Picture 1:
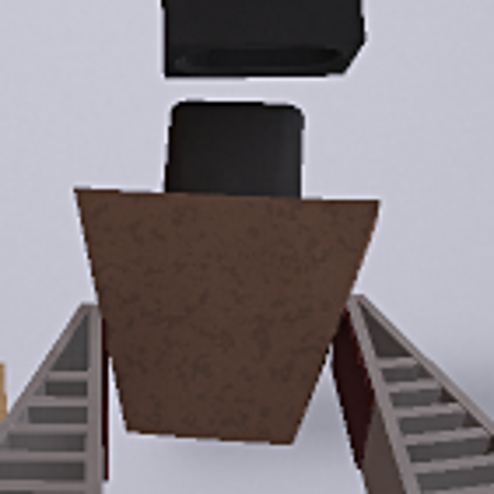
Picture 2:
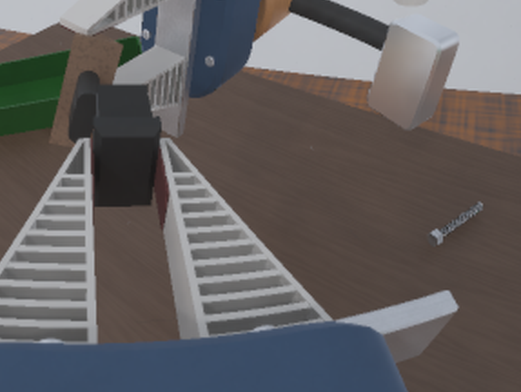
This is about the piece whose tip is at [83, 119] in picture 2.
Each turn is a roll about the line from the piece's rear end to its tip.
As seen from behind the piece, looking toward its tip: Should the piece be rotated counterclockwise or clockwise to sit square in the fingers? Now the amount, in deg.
Clockwise, 11°
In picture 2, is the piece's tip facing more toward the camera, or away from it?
Toward
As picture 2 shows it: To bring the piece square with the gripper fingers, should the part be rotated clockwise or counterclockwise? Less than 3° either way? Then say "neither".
Counterclockwise
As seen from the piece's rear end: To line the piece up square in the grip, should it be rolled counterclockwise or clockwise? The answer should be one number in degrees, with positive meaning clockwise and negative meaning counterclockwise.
+11
